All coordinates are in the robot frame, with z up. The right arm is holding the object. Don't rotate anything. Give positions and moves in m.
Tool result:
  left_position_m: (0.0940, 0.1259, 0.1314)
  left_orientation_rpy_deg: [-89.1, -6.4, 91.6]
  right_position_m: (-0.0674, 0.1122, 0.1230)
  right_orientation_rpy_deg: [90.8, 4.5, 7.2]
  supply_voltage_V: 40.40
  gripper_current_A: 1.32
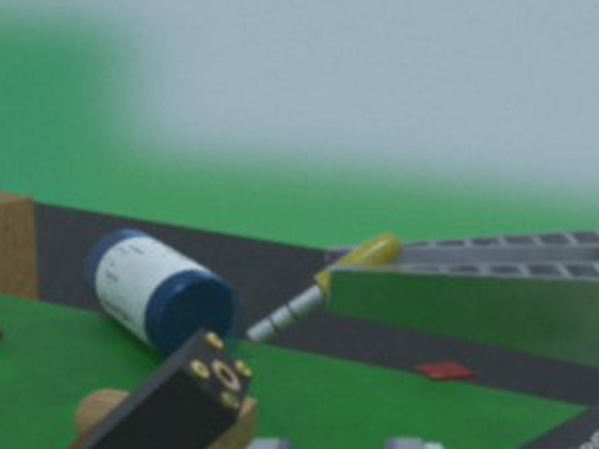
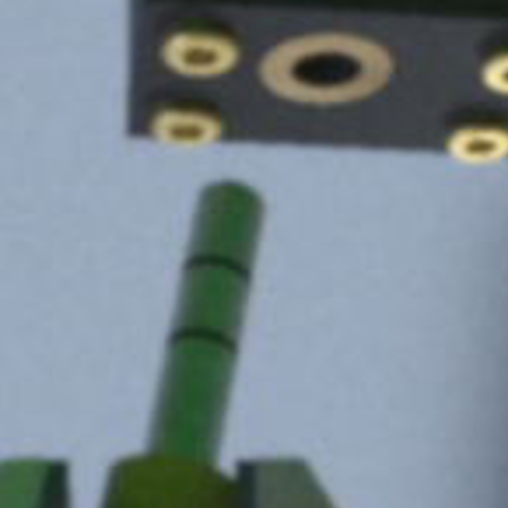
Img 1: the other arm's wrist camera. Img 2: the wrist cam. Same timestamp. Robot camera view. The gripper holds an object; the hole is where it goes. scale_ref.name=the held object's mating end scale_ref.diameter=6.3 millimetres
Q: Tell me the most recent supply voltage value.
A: 40.40 V
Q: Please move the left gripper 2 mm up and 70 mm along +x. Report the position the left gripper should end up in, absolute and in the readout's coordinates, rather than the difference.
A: (0.1640, 0.1259, 0.1334)
